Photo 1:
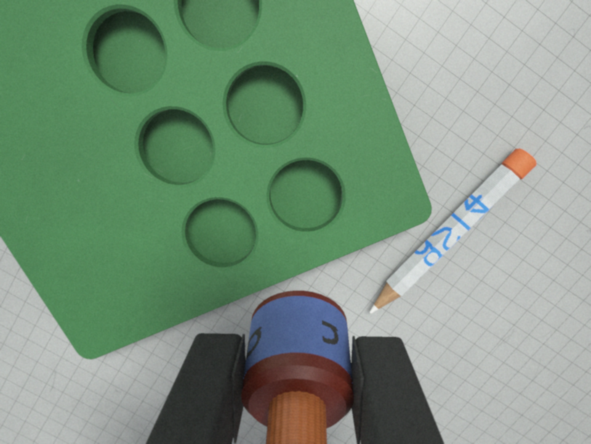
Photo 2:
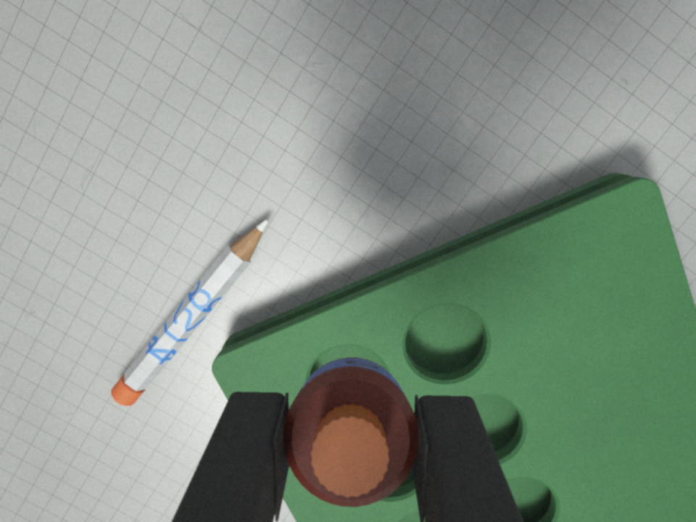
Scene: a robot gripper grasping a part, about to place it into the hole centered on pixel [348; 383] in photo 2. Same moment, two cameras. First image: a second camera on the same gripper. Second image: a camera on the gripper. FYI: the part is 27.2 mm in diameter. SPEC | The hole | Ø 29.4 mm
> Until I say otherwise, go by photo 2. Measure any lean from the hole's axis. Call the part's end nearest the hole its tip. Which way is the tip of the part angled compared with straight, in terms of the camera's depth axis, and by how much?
Away from the camera, 20°
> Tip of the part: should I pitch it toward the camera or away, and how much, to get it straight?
Toward, 20°
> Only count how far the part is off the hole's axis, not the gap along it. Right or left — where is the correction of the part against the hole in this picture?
Left
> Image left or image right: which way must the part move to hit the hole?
Image left
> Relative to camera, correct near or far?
Far
